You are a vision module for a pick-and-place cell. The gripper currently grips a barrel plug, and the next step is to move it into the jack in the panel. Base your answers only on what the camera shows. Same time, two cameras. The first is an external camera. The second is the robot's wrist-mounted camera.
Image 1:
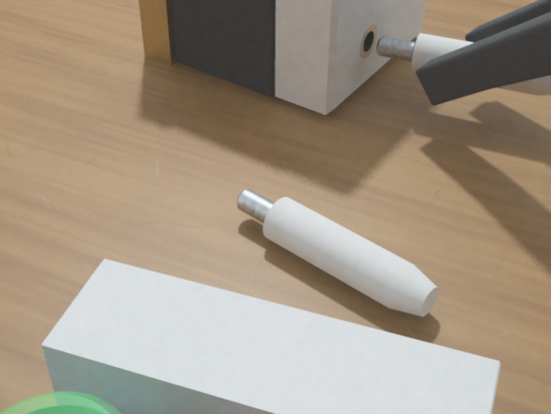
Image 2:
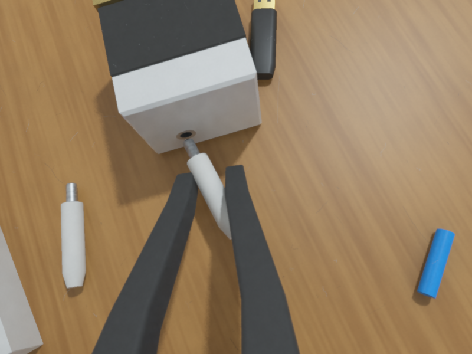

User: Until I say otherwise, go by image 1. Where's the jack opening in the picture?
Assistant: (368, 41)

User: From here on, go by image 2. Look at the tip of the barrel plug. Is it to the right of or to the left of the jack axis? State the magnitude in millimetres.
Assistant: 0 mm

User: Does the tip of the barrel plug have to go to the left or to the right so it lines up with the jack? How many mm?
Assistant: 0 mm

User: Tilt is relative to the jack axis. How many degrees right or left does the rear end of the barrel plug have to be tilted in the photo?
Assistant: 12° left.

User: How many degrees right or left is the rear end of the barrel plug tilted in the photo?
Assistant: 12° right.

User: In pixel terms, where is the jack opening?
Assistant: (186, 134)

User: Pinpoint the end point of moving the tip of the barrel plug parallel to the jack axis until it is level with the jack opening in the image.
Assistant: (185, 135)

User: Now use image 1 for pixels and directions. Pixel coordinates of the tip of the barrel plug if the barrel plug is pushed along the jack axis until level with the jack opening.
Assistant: (368, 42)

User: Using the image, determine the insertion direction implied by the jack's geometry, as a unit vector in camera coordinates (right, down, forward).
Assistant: [-0.83, -0.36, 0.43]

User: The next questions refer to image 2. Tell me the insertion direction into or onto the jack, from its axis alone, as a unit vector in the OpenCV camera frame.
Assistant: [-0.25, -0.92, 0.29]

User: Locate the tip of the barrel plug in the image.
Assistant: (187, 140)

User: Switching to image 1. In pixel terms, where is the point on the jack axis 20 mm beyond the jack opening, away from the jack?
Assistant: (433, 62)

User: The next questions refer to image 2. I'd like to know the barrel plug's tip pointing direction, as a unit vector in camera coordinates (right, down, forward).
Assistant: [-0.46, -0.84, 0.30]

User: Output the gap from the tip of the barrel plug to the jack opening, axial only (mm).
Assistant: 3

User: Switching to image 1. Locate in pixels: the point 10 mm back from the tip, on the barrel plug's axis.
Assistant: (413, 51)

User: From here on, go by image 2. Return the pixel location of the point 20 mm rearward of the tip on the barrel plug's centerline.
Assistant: (205, 175)

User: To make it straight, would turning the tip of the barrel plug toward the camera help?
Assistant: Yes

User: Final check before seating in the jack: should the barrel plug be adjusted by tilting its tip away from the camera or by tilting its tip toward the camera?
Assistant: It should be adjusted by tilting its tip 2° toward the camera.

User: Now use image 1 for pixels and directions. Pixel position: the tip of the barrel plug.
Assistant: (378, 45)

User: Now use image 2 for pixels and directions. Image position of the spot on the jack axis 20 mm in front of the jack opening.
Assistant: (195, 172)
